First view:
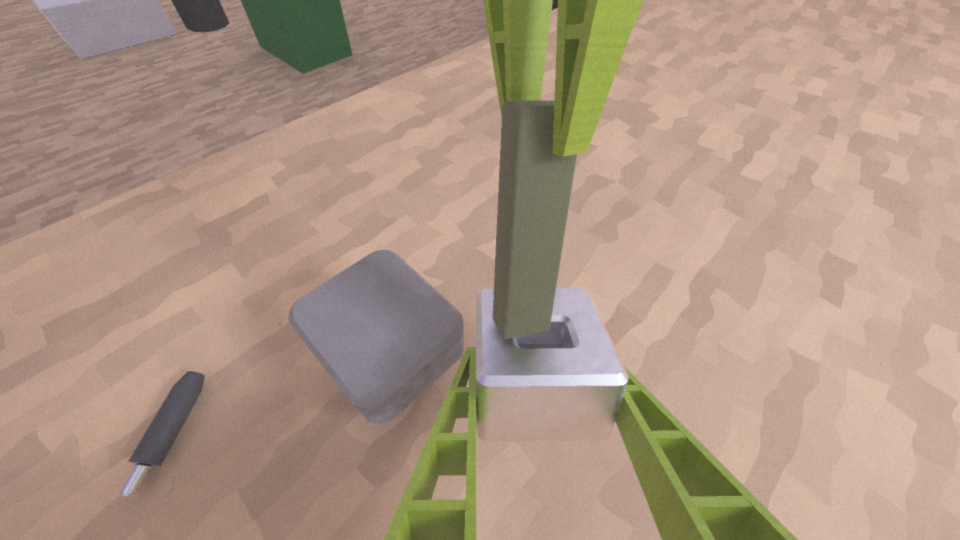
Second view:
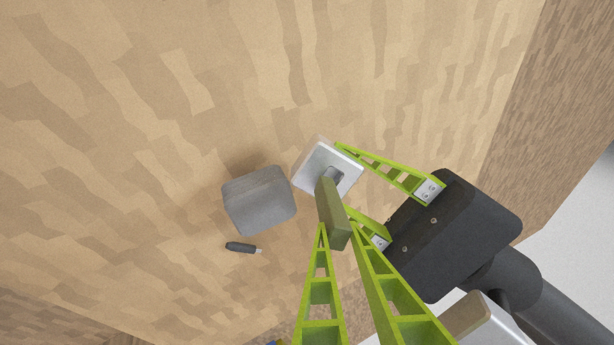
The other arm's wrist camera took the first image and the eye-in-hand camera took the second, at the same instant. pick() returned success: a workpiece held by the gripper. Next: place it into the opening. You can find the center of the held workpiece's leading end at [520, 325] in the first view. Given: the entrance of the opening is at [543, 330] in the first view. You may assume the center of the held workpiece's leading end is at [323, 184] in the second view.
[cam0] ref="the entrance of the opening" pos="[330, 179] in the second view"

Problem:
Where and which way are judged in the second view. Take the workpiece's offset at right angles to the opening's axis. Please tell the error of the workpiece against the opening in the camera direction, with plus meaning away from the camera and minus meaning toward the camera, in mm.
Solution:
+3.0 mm
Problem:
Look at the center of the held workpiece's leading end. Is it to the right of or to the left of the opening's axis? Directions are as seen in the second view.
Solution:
Left
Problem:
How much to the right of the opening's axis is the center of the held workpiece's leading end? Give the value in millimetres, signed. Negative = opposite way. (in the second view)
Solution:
-6.8
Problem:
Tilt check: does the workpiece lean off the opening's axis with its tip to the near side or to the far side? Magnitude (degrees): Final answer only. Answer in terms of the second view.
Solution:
Far side, 1 deg
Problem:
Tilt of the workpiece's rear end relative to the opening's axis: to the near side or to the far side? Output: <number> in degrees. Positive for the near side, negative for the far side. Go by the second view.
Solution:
1
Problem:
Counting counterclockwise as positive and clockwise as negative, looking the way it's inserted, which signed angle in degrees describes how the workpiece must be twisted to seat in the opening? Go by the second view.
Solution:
-15°
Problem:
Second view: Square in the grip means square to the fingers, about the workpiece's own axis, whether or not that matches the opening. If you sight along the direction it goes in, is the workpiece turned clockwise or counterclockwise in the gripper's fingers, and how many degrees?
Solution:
Clockwise, 18 degrees
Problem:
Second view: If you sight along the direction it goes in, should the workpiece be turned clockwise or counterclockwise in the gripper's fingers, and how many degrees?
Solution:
Counterclockwise, 18 degrees
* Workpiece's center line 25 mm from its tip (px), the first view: [527, 256]
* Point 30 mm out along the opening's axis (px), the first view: [553, 244]
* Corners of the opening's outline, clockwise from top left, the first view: [514, 318], [566, 317], [575, 344], [518, 345]
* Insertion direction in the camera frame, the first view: [0.00, 0.85, 0.52]
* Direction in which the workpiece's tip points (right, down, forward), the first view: [-0.02, 0.86, 0.52]
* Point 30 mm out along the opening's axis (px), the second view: [337, 199]
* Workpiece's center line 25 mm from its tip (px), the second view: [327, 201]
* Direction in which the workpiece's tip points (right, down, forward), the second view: [-0.06, -0.40, 0.91]
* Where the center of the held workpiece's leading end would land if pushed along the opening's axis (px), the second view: [323, 184]
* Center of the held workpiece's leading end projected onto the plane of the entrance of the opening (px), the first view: [520, 326]
